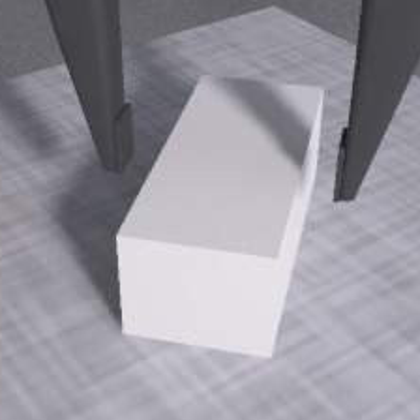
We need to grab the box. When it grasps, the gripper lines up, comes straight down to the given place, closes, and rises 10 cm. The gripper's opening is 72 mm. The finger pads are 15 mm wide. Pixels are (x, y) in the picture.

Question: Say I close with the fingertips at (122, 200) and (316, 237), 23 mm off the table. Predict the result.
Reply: It's held firmly, and lifts cleanly.
